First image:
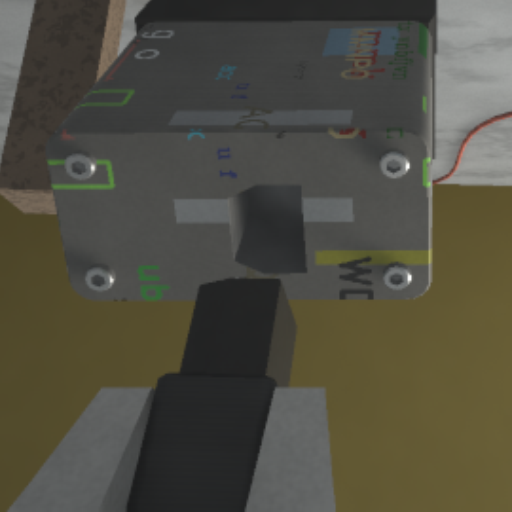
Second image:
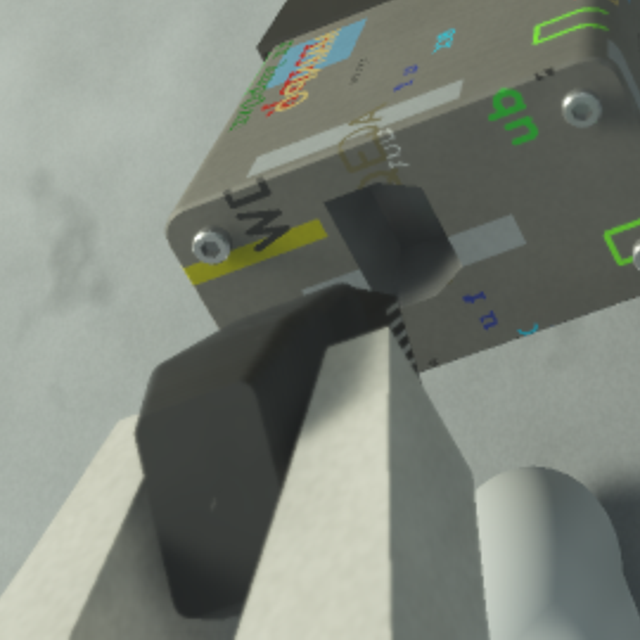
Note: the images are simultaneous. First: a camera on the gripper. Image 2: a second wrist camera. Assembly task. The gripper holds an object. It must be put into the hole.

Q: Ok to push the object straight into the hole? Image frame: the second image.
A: No. Swing the object's rear end 15.2° to the right and 22.7° further from the camera, pivoting on its tip. Move the object 2.0 mm nearer to the camera. Then guide it straight in.
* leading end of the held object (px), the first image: (249, 301)
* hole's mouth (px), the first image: (267, 230)
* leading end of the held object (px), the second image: (364, 368)
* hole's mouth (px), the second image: (398, 243)
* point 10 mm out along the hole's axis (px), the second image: (380, 302)
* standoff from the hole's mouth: 17.4 mm
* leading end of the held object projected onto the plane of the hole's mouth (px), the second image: (396, 257)
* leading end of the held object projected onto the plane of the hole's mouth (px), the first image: (273, 221)
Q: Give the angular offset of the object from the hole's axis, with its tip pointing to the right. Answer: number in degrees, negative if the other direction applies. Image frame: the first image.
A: -6.3
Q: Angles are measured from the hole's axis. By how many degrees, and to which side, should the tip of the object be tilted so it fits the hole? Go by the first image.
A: 6.3° to the right
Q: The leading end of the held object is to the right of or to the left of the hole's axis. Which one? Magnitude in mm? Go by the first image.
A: 0.5 mm right
